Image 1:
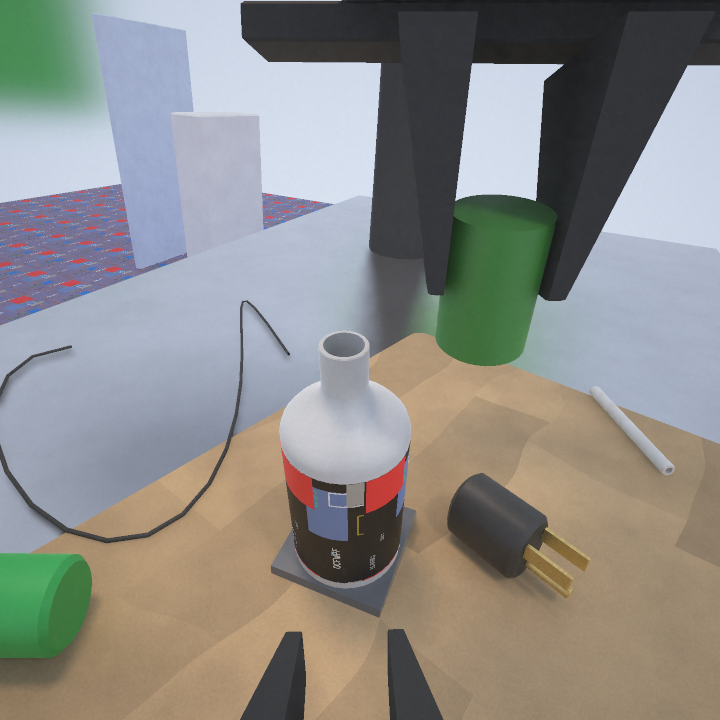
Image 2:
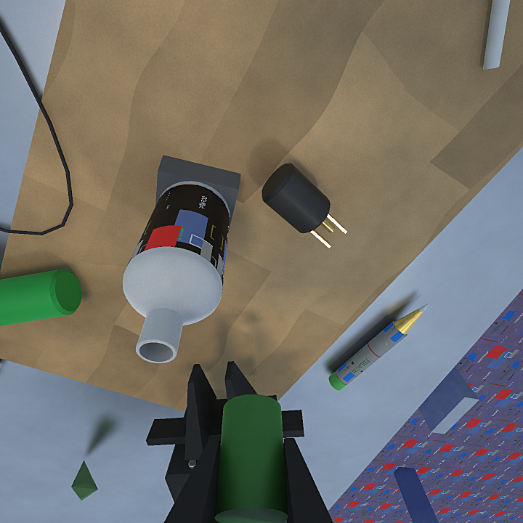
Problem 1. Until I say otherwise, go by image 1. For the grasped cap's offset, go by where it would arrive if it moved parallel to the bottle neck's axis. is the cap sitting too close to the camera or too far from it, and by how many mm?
too close to the camera, 14.1 mm
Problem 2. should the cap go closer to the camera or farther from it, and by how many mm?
farther from the camera, 14.1 mm
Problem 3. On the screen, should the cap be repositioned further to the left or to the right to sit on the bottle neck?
It should be repositioned further to the left.
